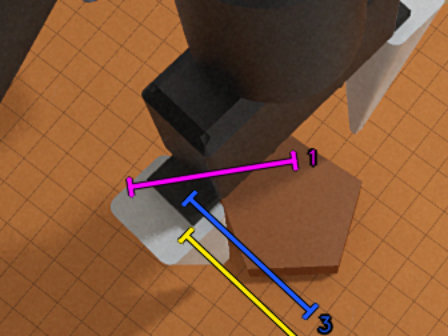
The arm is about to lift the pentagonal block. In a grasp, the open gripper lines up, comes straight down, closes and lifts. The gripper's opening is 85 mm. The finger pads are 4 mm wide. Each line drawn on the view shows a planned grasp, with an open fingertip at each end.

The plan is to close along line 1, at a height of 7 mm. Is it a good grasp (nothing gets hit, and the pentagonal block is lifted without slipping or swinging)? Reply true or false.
false
